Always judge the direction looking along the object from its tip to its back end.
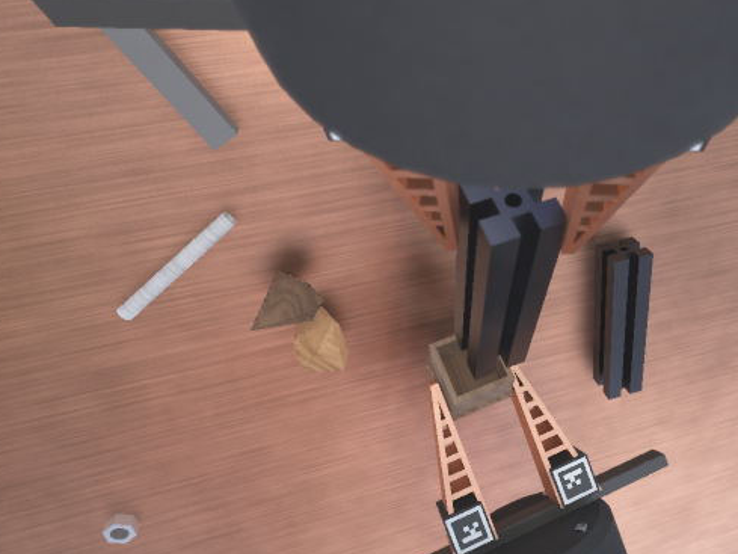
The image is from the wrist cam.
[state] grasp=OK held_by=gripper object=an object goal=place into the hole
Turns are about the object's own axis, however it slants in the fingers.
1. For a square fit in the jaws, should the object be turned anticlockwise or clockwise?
Anticlockwise
